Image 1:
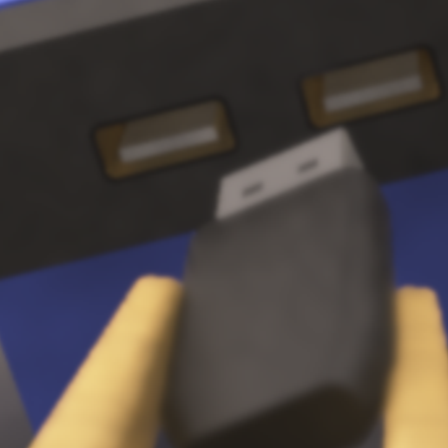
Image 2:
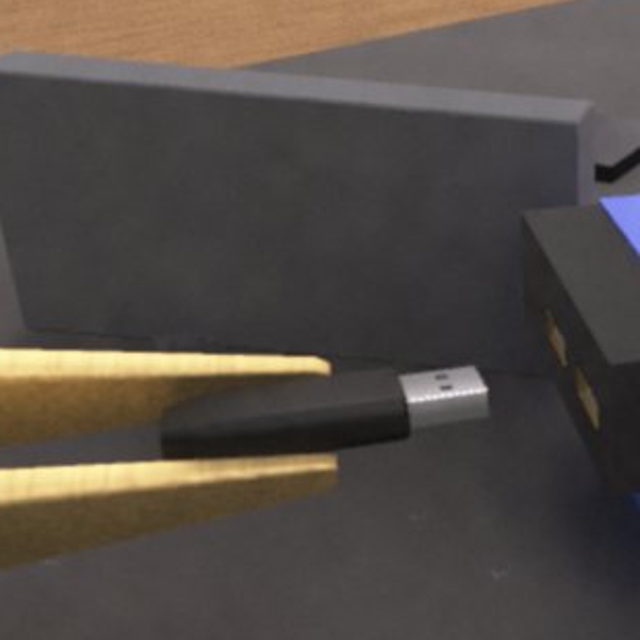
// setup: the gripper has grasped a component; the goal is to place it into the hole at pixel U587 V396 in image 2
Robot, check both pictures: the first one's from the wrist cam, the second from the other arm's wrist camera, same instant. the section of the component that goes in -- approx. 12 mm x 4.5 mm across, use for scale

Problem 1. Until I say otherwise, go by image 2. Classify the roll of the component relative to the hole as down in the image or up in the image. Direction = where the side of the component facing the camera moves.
up

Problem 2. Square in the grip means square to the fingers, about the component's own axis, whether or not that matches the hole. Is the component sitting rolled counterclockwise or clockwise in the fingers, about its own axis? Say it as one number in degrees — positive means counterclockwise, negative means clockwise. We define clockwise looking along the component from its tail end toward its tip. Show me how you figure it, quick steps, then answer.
Across its tip, its midline runs from x=481, y=377 to x=483, y=403
Square in the fingers, that would run from x=482, y=380 to x=482, y=400
So it's rolled about 26° counterclockwise
=> 26

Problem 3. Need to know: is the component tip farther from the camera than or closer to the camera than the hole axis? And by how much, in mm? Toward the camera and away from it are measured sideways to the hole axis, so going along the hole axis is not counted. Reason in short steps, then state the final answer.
Image 2: tip at x=482, y=390, hole at x=587, y=396
Image 1: tip at x=293, y=173, hole at x=370, y=88
Let g be the gap along the axis, d the offset away from image 2's camera, and s the offset downward in image 2
s ≈ -3.4 mm
In image 2 it looks 16.0 mm out along the axis: 0.98 g + 0.21 d = 16.0
In image 1 it looks -7.4 mm across the axis (right is positive): -0.74 d + 0.68 s = -7.4
Solving: g = 14.9 mm, d = 6.9 mm
=> farther, 6.9 mm

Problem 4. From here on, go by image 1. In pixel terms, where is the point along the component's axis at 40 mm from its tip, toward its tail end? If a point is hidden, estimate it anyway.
x=279, y=404

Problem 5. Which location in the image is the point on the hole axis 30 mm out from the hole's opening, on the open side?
x=377, y=217

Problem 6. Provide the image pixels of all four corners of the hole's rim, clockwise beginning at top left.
x=300, y=79, x=427, y=48, x=440, y=96, x=314, y=127

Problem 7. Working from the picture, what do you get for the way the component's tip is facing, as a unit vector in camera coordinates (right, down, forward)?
[-0.07, -0.34, 0.94]

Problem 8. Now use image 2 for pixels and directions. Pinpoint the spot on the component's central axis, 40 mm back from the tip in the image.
x=201, y=430

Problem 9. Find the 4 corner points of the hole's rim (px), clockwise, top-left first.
x=577, y=363, x=598, y=402, x=598, y=431, x=577, y=391

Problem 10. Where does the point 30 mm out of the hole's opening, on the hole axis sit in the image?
x=387, y=426

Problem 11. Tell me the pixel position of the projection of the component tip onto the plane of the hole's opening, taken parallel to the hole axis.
x=575, y=377

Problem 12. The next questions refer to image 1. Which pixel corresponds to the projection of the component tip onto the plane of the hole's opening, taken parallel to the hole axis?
x=296, y=113

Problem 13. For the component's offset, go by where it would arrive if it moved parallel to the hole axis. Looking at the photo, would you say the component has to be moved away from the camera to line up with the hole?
No
